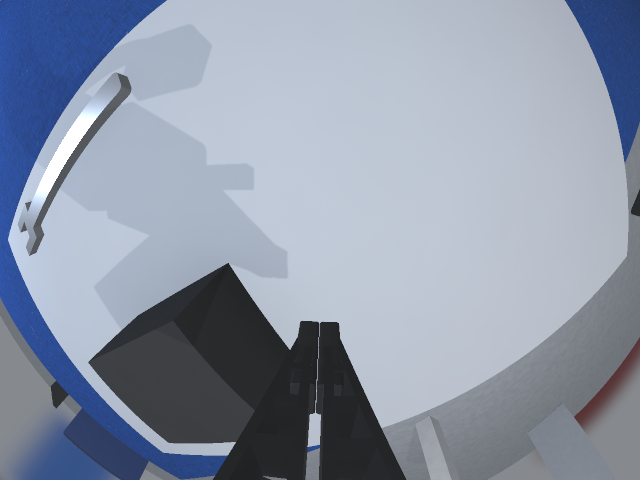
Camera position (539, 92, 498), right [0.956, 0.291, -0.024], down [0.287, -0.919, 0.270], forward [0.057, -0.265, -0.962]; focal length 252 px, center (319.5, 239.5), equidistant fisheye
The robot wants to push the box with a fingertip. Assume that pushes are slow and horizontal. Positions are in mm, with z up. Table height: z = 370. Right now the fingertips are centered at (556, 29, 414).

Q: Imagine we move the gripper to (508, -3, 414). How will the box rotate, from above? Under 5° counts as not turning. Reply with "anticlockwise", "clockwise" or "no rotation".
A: anticlockwise

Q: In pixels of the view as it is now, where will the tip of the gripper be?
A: (205, 355)

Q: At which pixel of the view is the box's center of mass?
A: (189, 367)
